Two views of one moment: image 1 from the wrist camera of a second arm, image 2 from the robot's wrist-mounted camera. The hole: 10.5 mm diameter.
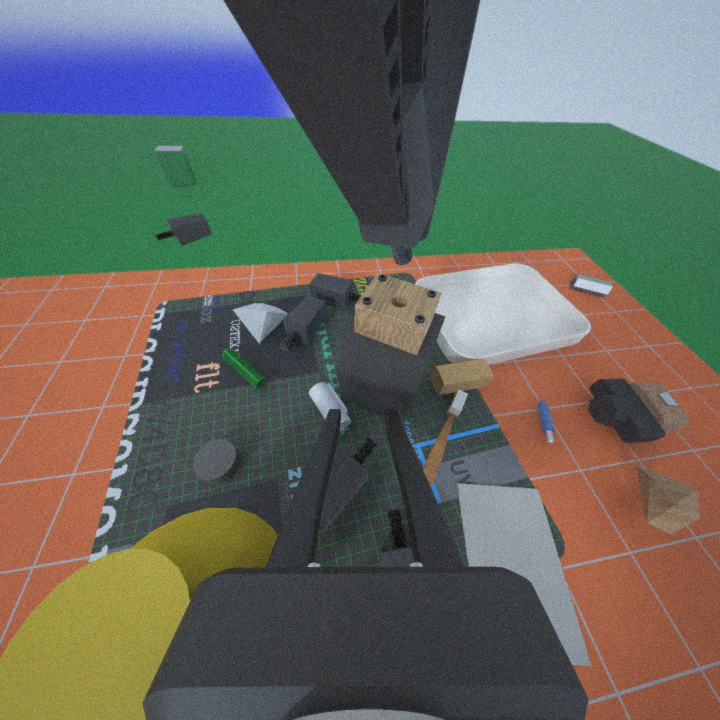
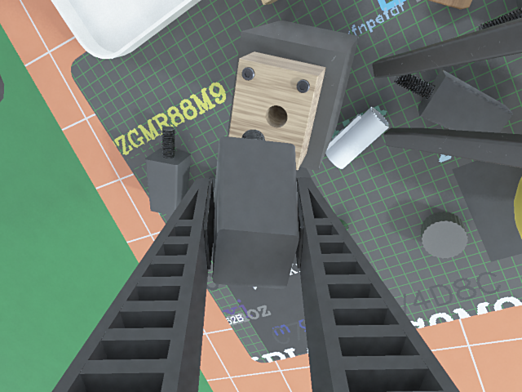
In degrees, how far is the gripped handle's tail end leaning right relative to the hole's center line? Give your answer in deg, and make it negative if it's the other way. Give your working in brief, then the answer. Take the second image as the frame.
Tip at (253, 139)
50 mm back along its center line: (253, 218)
If it were straight, that would be at (209, 185)
The difference has a component of 40.5 px right
At about 2.98 px/mm, that's 40.5 / 2.98 = 13.6 mm
Its tail end leans asin(13.6 / 50) = 16° that way, so its tip points left
So: 16

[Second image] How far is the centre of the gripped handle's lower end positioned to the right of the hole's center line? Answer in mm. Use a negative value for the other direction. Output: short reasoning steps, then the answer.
Tip at (253, 139), hole at (276, 116)
Gap along the axis ≈ 27.4 mm
Pushed straight in, it lands at (269, 121)
Its miss has a component of 7.2 px left
Scale that way ≈ 2.09 px/mm
Offset = 7.2 / 2.09 = 3.4 mm
So: -3.4

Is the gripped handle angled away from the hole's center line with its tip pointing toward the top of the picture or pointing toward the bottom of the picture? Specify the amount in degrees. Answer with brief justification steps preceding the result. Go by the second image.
Tip at (253, 139)
50 mm back along its center line: (253, 218)
If it were straight, that would be at (209, 185)
The difference has a component of 32.4 px toward the bottom of the picture
At about 2.8 px/mm, that's 32.4 / 2.8 = 11.6 mm
Its tail end leans asin(11.6 / 50) = 13° that way, so its tip points toward the top of the picture
So: Up, 13 degrees

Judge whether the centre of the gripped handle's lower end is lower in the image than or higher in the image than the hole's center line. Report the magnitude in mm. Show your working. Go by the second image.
Tip at (253, 139), hole at (276, 116)
Gap along the axis ≈ 27.4 mm
Pushed straight in, it lands at (269, 121)
Its miss has a component of 5.7 px toward the bottom of the picture
Scale that way ≈ 2.11 px/mm
Offset = 5.7 / 2.11 = 2.7 mm
So: Lower, 2.7 mm

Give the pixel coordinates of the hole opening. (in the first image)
(399, 301)

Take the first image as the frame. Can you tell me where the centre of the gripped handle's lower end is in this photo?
(403, 258)

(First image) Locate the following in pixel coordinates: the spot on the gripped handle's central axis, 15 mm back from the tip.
(399, 237)

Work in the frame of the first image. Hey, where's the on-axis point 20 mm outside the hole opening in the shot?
(404, 274)

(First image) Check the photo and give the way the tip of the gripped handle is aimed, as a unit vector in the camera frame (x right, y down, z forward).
[0.25, 0.39, 0.89]

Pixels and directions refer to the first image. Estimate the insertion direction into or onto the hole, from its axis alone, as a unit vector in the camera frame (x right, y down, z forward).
[-0.05, 0.59, 0.81]

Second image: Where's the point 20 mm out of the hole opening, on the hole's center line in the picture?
(265, 128)

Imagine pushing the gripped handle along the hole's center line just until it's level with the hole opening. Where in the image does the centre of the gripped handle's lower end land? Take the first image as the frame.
(396, 297)

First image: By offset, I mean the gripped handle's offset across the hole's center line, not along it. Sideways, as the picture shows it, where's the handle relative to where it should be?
Too far left

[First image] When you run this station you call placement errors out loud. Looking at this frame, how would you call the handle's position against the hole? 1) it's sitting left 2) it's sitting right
1
